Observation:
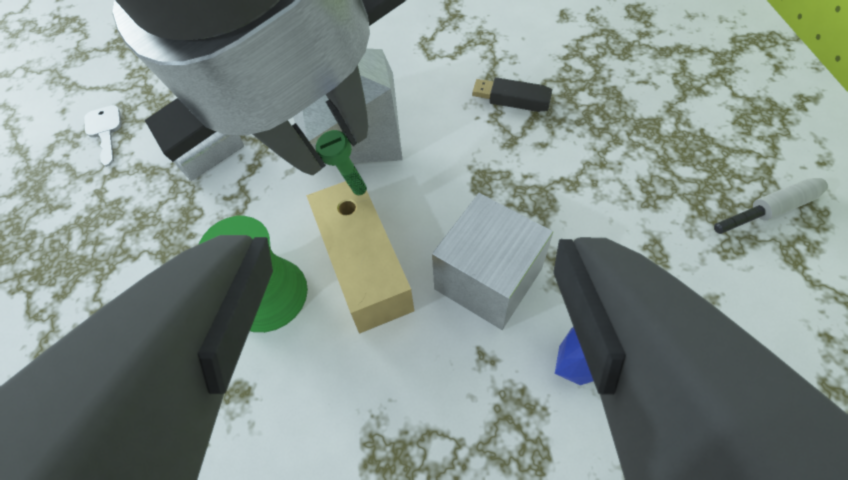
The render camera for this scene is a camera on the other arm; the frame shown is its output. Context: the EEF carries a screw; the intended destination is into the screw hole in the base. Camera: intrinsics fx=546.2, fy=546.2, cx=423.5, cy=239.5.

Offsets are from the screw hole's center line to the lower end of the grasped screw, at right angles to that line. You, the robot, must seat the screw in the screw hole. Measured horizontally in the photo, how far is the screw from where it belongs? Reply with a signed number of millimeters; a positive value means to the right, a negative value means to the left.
+9.0 mm
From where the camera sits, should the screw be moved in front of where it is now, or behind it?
in front
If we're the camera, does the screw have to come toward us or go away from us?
toward us
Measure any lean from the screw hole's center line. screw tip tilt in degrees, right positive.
10
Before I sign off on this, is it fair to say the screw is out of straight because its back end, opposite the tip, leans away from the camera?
No
